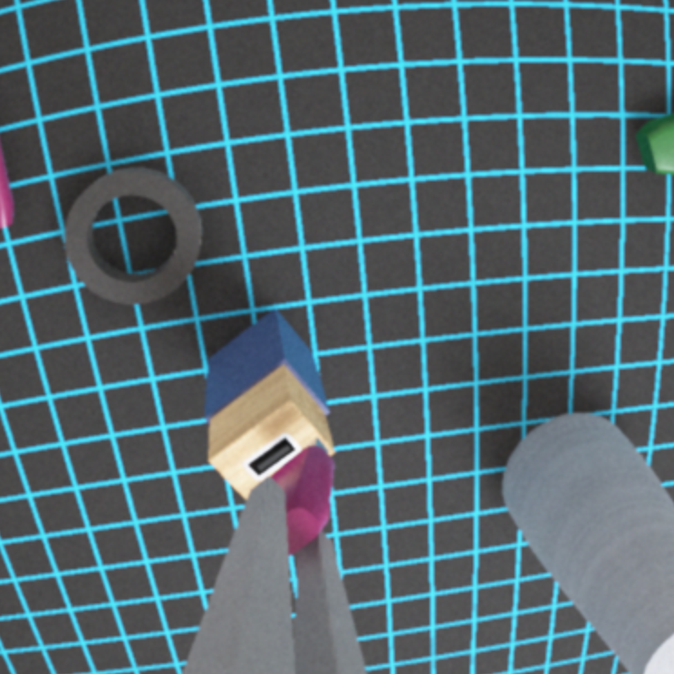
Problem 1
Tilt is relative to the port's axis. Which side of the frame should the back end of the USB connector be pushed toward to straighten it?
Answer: Right
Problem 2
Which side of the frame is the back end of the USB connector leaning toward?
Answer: Left
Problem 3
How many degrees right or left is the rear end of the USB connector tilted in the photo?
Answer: 7° left.
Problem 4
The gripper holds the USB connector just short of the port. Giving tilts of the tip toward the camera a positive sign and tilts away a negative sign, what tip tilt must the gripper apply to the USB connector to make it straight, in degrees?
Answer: +13°
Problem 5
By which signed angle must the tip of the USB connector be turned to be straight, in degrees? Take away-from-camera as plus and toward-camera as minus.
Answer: -13°
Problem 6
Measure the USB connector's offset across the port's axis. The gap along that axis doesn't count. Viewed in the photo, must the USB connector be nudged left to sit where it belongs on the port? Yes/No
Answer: Yes
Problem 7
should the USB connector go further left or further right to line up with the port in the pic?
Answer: further left
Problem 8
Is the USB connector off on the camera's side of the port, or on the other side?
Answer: the camera's side
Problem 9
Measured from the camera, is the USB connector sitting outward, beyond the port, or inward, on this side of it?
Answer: Inward
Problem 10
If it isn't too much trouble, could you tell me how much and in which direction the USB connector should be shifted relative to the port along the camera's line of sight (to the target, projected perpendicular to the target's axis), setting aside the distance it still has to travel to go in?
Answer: 3 mm away from the camera
